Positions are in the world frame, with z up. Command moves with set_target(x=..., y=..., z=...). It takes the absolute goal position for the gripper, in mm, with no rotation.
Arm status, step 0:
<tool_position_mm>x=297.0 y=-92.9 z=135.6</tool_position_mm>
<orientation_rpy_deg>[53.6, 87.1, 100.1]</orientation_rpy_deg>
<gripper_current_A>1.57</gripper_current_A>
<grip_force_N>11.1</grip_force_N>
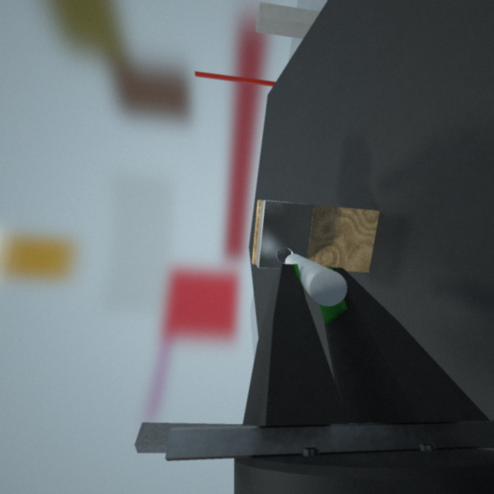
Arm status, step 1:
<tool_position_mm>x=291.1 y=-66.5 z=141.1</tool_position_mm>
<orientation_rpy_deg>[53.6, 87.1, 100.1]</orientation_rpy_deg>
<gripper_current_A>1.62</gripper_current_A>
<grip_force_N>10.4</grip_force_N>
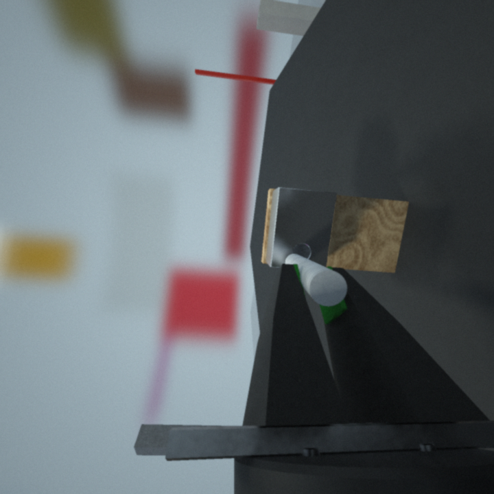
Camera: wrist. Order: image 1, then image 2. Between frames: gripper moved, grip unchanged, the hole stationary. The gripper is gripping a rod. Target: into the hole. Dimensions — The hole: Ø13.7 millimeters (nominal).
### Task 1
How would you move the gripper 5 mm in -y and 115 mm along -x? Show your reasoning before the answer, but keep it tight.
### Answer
Now at x=291.1 y=-66.5 z=141.1
Move by x=-115.0 y=-5.0 z=0.0
x: 291.1 - 115.0 = 176.1
y: -66.5 - 5.0 = -71.5
z: 141.1 + 0.0 = 141.1
=> set_target(x=176.1, y=-71.5, z=141.1)
